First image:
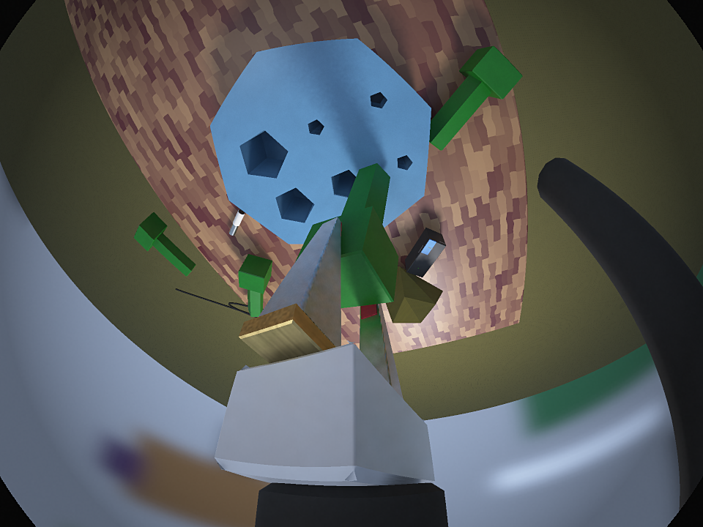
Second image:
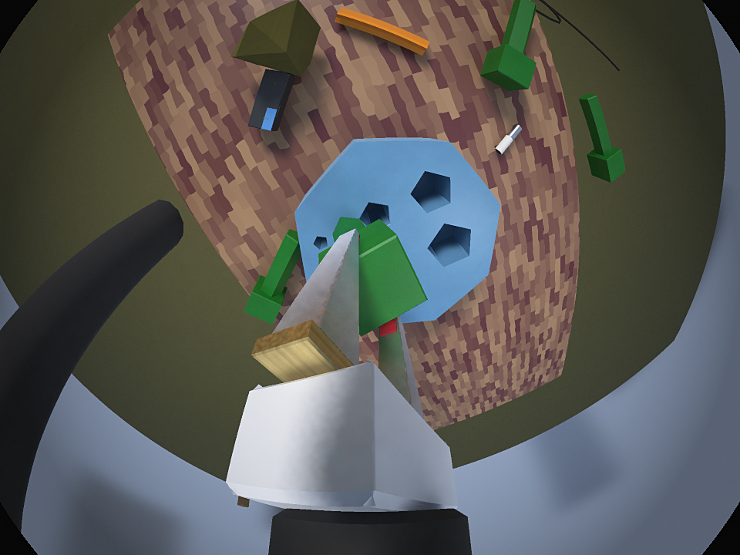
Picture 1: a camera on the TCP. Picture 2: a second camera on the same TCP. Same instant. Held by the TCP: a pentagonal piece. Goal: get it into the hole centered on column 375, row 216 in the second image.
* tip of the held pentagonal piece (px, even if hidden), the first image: (373, 176)
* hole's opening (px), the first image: (345, 184)
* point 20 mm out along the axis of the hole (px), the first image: (343, 193)
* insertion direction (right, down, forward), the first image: [0.07, -0.65, 0.76]
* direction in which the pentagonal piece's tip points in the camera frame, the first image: [0.20, -0.73, 0.66]
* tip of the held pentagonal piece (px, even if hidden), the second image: (348, 230)
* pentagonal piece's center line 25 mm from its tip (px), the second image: (351, 237)
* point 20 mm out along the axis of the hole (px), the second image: (378, 224)
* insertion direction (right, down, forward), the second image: [-0.07, -0.53, 0.85]
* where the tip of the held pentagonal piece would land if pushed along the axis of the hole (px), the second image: (348, 228)
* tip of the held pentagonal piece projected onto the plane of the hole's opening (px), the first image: (373, 175)
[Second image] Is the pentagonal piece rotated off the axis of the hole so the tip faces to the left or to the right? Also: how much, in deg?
8° left
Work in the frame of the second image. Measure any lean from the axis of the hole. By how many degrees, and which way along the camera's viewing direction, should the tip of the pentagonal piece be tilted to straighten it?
7° toward the camera
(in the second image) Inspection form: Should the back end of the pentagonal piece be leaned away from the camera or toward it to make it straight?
The back end should be leaned 7° away from the camera.
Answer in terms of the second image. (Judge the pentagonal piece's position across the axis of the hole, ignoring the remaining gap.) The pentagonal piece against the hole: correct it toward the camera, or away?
toward the camera
